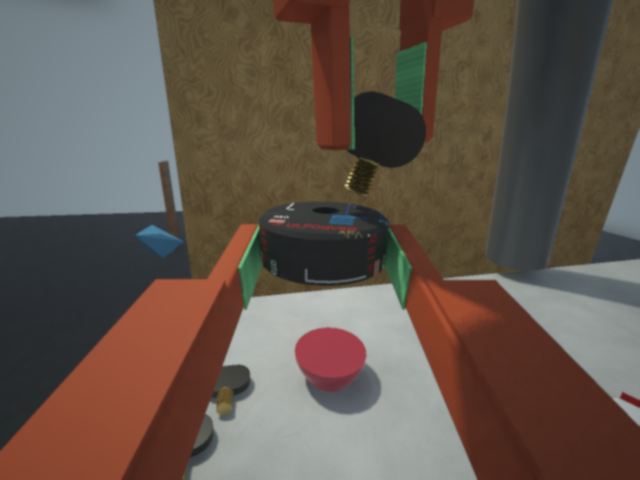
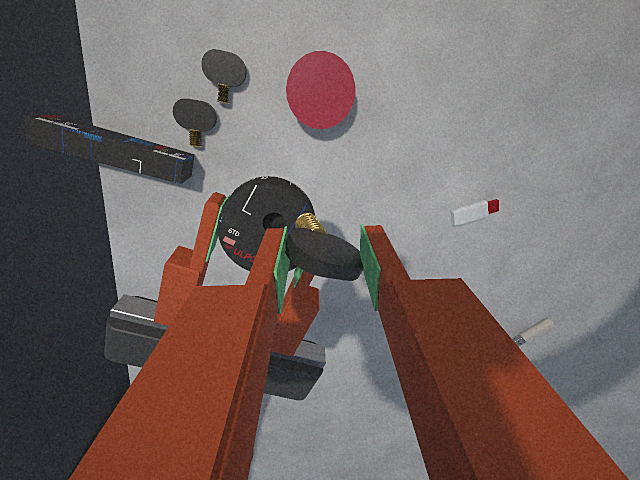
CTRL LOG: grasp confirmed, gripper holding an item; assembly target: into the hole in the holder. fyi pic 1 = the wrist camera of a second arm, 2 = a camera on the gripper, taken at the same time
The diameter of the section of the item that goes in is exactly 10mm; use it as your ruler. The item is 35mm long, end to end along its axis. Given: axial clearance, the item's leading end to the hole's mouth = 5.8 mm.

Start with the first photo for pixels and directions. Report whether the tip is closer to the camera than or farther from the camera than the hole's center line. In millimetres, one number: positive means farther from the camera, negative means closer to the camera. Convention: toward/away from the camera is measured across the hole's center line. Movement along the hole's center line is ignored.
8.6
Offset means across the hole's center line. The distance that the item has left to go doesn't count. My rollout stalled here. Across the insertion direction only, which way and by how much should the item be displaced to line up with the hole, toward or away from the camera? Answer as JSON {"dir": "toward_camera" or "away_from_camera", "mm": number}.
{"dir": "toward_camera", "mm": 8.6}
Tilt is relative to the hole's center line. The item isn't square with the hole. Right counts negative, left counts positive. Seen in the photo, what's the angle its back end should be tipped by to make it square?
18.4°
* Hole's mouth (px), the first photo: (325, 210)
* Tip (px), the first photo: (356, 191)
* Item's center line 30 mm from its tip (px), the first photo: (388, 112)
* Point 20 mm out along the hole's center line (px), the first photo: (327, 154)
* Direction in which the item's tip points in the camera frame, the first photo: [-0.33, 0.87, 0.35]
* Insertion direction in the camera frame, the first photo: [-0.02, 0.94, 0.34]
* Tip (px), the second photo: (305, 222)
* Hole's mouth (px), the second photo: (274, 223)
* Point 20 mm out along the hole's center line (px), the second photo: (271, 243)
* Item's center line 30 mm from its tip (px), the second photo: (333, 264)
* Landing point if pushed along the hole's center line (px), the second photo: (305, 217)
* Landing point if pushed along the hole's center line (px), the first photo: (355, 206)
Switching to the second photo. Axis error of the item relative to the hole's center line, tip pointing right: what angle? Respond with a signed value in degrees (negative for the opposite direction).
-16.5
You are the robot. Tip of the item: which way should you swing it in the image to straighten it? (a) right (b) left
a
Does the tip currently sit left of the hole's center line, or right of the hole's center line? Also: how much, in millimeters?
Right, 13.8 mm
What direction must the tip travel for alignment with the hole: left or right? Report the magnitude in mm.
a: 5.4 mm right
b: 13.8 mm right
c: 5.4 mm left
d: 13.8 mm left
d
